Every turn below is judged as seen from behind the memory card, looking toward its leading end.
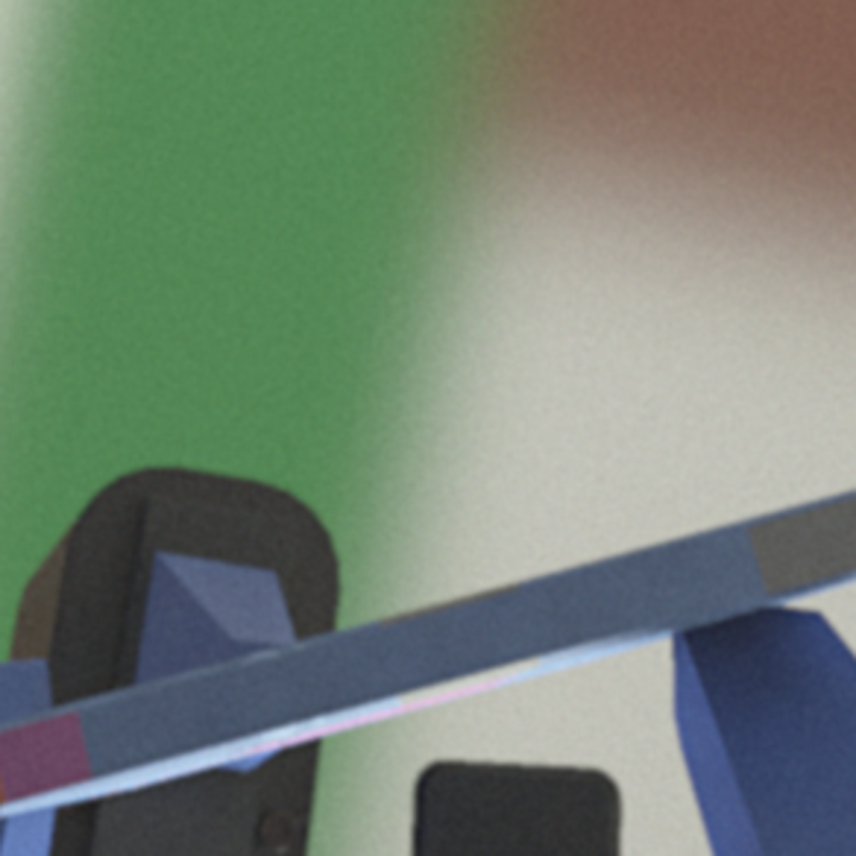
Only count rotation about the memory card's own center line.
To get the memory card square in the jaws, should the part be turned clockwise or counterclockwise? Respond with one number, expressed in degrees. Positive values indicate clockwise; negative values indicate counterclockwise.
11

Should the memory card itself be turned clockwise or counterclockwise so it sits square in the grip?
Clockwise
